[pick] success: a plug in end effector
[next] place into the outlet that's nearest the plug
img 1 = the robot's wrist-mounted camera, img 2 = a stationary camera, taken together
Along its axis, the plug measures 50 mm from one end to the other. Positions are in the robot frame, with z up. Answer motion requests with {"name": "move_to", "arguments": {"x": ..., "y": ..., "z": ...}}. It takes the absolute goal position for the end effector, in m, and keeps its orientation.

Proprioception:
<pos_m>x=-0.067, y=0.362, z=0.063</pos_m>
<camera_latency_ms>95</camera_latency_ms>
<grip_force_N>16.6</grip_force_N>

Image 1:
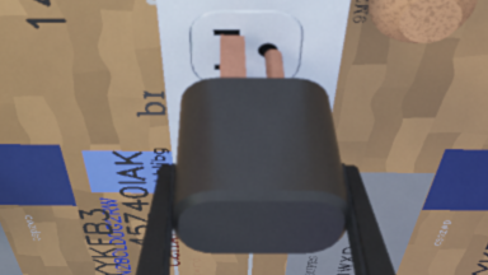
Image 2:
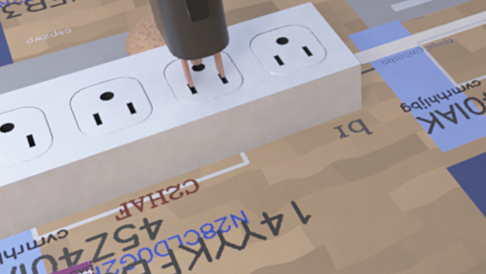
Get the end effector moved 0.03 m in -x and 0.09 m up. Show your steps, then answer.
Now at x=-0.067, y=0.362, z=0.063
Move by x=-0.030, y=0.000, z=0.090
x: -0.067 - 0.030 = -0.097
y: 0.362 + 0.000 = 0.362
z: 0.063 + 0.090 = 0.153
=> {"name": "move_to", "arguments": {"x": -0.097, "y": 0.362, "z": 0.153}}

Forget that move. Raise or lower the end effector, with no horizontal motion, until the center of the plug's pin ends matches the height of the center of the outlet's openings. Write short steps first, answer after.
Now at x=-0.067, y=0.362, z=0.063
Move by x=0.000, y=0.000, z=-0.002
x: -0.067 + 0.000 = -0.067
y: 0.362 + 0.000 = 0.362
z: 0.063 - 0.002 = 0.061
=> {"name": "move_to", "arguments": {"x": -0.067, "y": 0.362, "z": 0.061}}
